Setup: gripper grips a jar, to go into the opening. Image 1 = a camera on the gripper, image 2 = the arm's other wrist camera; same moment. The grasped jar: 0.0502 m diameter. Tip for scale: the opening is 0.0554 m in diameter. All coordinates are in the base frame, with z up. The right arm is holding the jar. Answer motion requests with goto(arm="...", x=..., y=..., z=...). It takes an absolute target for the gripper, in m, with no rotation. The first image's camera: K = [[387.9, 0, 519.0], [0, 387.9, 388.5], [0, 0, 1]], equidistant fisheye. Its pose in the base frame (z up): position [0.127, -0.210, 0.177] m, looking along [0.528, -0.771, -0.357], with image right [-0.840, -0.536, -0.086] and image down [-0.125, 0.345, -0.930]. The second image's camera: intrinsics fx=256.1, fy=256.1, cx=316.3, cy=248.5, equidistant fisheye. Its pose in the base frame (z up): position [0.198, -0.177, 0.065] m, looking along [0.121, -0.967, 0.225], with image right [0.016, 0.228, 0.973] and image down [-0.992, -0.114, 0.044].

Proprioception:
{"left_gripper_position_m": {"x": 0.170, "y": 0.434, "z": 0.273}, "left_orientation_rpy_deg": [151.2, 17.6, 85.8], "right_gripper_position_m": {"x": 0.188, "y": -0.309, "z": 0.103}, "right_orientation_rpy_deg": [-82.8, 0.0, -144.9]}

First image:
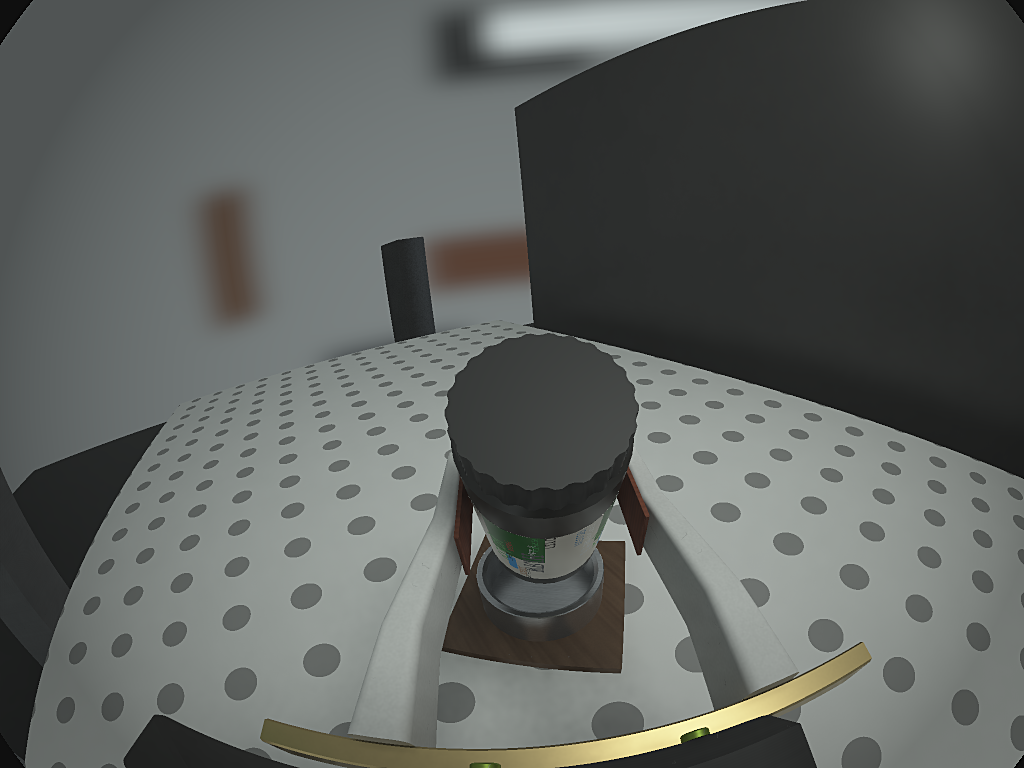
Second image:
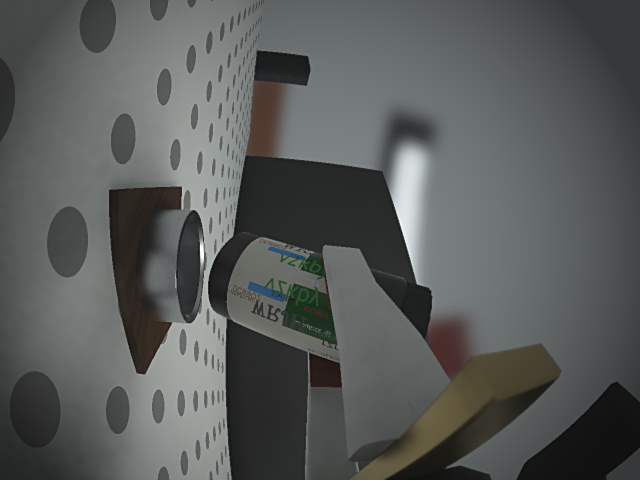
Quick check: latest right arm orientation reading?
[-82.8, 0.0, -144.9]
